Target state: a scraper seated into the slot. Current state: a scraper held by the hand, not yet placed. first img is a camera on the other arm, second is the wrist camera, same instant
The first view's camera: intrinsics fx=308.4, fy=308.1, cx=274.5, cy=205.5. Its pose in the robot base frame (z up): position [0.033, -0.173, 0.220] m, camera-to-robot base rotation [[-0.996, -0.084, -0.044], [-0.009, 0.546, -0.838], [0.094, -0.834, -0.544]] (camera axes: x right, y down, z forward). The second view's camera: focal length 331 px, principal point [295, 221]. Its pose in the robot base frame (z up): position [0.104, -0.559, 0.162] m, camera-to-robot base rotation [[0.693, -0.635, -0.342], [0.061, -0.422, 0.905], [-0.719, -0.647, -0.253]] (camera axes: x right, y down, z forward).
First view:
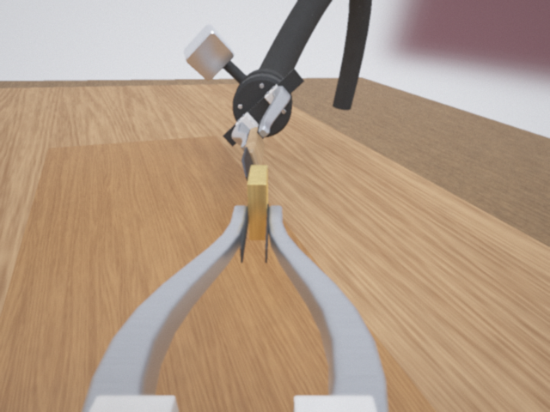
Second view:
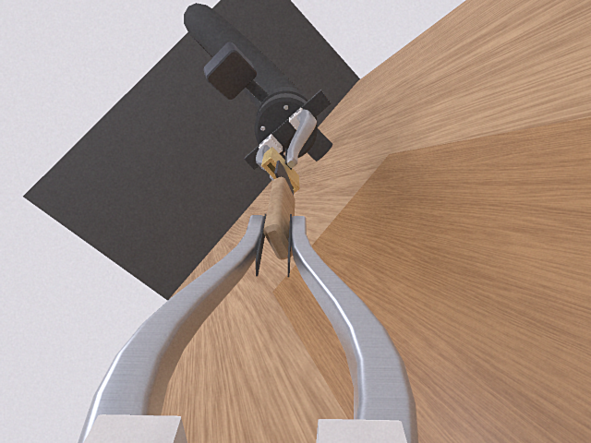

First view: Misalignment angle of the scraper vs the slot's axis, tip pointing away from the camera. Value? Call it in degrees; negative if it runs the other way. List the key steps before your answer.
Tip at [248, 182]
50 mm back along its center line: [254, 154]
If it were straight, that would be at [253, 156]
The difference has a component of 1.5 px toward the camera
At about 1.3 px/mm, that's 1.5 / 1.3 = 1.2 mm
Its back end leans asin(1.2 / 50) = 1° that way, so its tip points away from the camera
So: 1

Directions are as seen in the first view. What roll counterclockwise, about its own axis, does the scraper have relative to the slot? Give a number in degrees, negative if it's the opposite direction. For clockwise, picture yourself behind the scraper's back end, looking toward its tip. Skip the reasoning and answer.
-17

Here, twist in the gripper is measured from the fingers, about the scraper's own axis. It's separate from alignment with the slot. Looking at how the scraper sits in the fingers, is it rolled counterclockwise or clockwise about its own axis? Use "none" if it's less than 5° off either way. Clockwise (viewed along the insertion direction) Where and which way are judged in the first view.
counterclockwise

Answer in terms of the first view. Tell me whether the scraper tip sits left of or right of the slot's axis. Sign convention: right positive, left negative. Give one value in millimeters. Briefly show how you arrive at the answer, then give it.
Tip at [248, 182], slot at [259, 191]
Gap along the axis ≈ 7.3 mm
Pushed straight in, it lands at [247, 187]
Its miss has a component of 13.1 px left
Scale that way ≈ 1.74 px/mm
Offset = 13.1 / 1.74 = 7.5 mm
So: -7.5

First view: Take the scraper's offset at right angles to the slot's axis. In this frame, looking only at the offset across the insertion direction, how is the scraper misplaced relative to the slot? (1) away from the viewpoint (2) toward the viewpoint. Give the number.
2
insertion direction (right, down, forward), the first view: [0.00, 0.46, -0.89]
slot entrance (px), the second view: [280, 177]
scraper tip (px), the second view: [286, 172]
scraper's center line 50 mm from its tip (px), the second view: [282, 202]
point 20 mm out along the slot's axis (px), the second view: [280, 188]
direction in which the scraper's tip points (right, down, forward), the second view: [0.01, -0.47, 0.88]
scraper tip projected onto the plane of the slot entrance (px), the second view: [286, 168]

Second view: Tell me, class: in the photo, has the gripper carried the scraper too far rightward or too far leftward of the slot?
It has carried it too far rightward.

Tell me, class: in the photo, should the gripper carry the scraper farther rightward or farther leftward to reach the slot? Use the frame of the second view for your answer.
It should carry it farther leftward.
